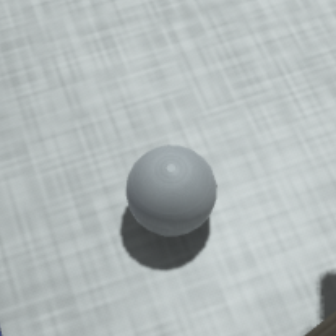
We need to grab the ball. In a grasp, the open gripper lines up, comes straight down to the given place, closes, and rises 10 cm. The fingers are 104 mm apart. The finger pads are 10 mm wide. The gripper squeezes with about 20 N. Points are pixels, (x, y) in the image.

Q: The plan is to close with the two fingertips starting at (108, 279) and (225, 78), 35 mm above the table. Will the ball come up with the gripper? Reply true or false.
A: false
